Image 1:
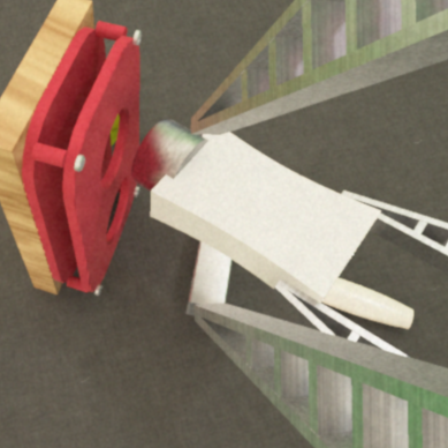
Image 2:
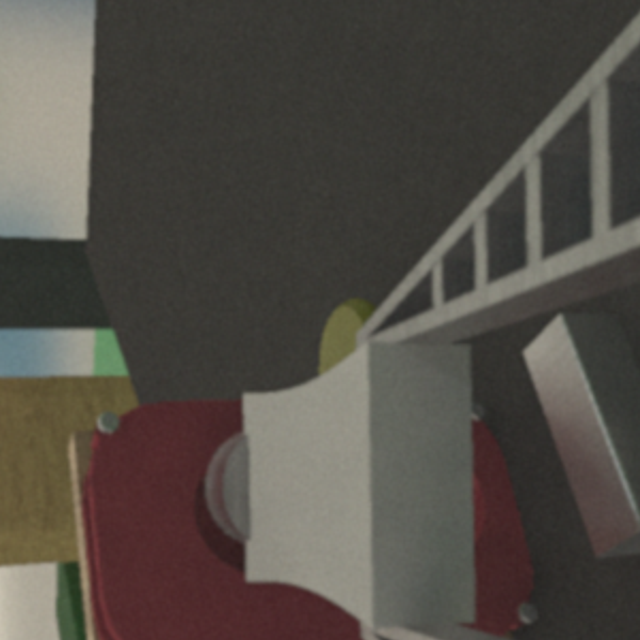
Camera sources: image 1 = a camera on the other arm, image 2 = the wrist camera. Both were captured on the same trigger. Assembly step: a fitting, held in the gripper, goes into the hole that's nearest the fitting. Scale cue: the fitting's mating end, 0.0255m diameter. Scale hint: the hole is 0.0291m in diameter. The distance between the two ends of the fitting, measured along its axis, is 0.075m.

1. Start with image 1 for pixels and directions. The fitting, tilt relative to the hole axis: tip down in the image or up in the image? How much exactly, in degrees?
Up, 14°
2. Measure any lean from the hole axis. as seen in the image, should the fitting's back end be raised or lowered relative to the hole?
it should be raised.
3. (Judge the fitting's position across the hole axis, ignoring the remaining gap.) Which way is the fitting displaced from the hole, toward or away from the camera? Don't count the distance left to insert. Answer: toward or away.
toward
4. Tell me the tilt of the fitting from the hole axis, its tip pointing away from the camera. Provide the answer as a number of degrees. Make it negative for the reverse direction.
13
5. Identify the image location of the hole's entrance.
(115,149)
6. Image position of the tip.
(152,150)
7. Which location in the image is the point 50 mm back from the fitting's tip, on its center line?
(275,223)
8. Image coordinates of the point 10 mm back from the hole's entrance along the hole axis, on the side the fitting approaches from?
(141,156)
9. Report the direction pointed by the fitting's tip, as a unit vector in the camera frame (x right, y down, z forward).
[-0.78, -0.51, 0.35]
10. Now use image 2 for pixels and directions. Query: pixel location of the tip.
(262,487)
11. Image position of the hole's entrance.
(260,510)
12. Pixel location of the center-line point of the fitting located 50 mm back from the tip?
(350,485)
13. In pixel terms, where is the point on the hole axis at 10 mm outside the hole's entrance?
(273,496)
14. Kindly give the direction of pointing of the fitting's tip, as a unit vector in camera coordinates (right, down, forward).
[-0.28, 0.00, 0.96]
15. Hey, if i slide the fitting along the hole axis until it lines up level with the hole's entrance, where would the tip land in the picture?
(244,507)
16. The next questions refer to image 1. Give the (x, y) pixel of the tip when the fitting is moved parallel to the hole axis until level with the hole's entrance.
(116,141)
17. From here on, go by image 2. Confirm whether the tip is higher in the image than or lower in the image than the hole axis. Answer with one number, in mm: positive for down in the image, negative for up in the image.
-0.5
